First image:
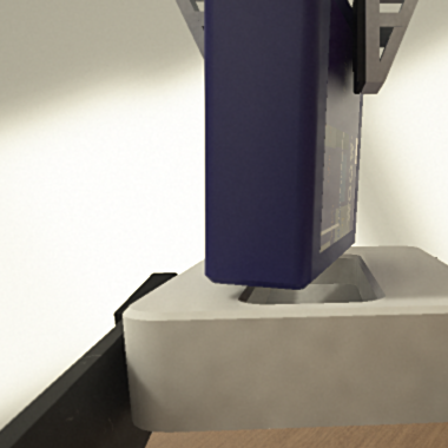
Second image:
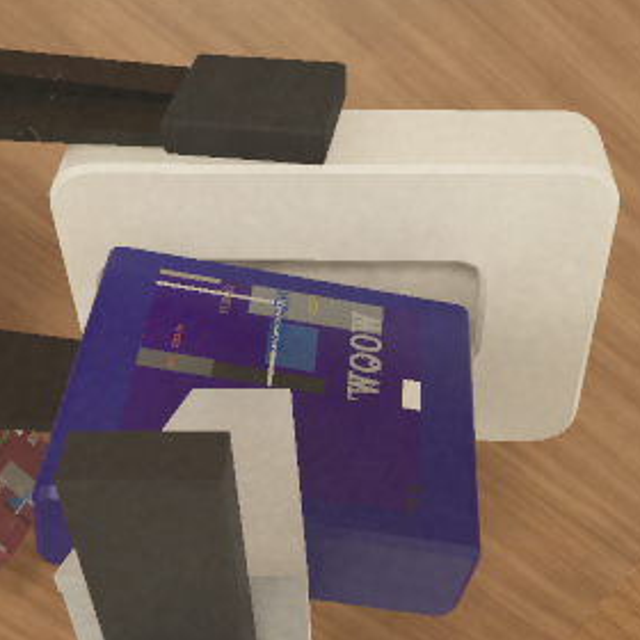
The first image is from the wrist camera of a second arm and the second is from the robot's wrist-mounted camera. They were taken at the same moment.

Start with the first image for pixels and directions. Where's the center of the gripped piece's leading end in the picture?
(296, 260)

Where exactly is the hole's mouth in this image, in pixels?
(313, 272)

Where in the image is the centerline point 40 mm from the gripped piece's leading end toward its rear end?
(302, 52)

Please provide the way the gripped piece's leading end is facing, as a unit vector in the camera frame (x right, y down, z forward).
[-0.05, 0.98, 0.21]

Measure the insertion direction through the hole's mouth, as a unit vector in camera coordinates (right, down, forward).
[0.01, 0.98, 0.19]

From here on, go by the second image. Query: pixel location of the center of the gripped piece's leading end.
(287, 310)

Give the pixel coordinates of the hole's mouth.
(293, 317)

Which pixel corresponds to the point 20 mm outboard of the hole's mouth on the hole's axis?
(286, 397)

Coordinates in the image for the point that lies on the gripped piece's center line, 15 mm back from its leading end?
(279, 375)

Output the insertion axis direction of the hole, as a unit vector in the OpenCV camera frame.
[0.00, -0.70, 0.71]

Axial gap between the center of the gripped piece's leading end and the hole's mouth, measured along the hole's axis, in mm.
2.6 mm

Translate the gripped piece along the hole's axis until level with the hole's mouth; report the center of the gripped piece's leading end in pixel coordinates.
(288, 301)

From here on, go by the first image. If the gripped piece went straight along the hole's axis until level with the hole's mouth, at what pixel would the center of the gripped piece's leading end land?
(296, 273)

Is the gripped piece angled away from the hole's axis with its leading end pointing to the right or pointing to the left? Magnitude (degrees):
Left, 4°

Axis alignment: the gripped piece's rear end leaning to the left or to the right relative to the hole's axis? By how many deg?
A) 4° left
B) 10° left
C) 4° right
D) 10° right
C

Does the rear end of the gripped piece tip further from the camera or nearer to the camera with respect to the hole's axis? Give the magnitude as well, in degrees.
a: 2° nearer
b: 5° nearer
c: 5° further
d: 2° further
a

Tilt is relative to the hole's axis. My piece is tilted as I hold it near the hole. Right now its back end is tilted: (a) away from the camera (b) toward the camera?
b

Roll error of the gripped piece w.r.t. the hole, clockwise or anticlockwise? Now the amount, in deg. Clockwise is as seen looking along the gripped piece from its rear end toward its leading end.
Clockwise, 11°

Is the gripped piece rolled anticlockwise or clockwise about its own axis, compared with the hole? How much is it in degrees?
Clockwise, 11°

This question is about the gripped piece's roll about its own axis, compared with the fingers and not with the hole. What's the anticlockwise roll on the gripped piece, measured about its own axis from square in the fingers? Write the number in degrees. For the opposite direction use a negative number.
-11

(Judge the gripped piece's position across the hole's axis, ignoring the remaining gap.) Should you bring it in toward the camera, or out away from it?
Out away from it

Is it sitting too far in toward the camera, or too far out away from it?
Too far in toward the camera

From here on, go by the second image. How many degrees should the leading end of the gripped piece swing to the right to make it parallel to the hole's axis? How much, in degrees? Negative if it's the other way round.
-1
